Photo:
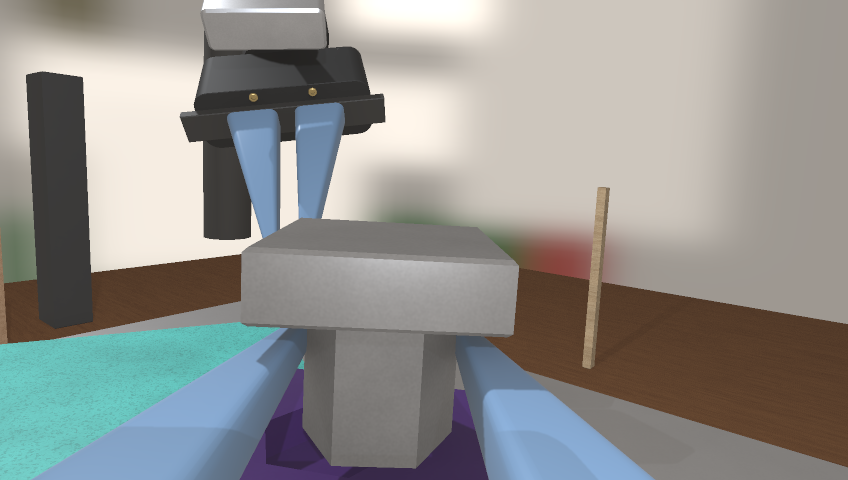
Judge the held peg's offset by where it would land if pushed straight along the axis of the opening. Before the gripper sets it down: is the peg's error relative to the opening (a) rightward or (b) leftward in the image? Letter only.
a

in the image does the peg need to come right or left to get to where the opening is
left

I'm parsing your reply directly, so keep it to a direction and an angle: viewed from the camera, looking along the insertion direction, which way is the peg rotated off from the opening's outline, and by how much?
counterclockwise 14°

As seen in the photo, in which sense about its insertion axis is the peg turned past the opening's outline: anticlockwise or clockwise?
anticlockwise

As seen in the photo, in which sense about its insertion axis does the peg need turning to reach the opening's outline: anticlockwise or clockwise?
clockwise
